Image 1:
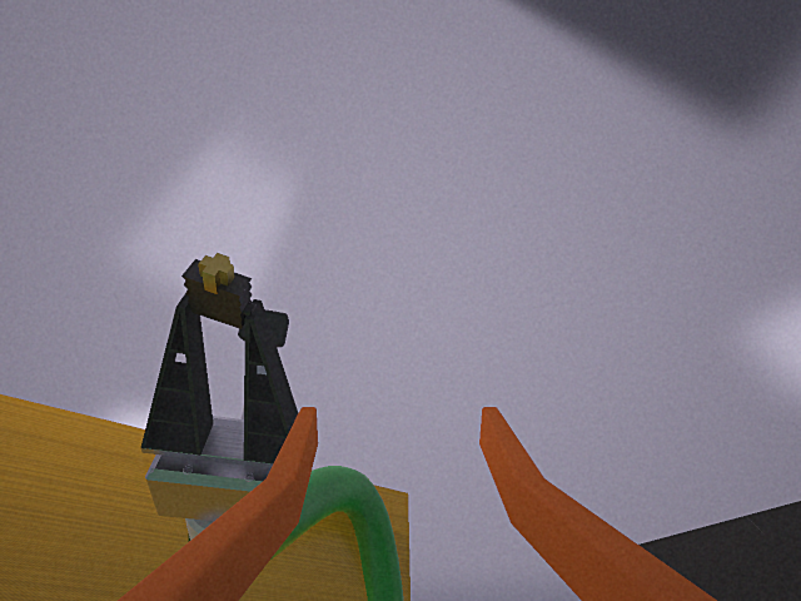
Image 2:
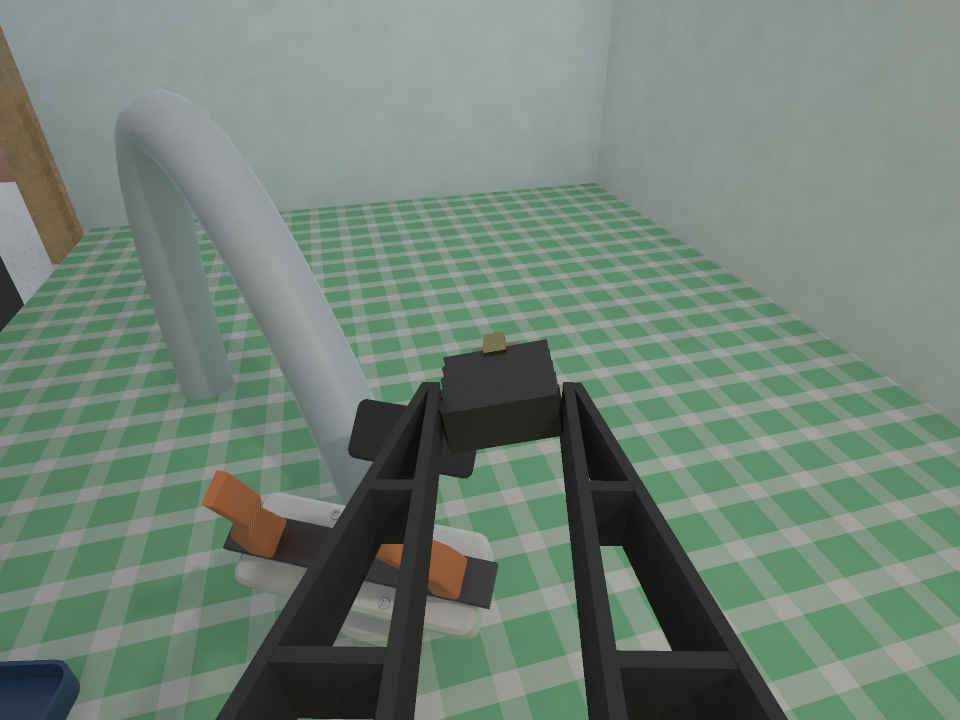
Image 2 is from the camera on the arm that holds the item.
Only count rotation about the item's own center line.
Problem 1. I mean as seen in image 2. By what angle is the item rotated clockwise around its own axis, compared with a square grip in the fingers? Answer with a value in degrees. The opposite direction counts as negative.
-10

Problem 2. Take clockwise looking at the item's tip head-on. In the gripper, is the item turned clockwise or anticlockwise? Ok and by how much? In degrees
clockwise, 10 deg

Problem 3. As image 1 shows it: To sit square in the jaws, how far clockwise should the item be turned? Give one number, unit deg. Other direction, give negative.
-10

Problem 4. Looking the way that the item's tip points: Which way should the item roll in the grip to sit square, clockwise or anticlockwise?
clockwise
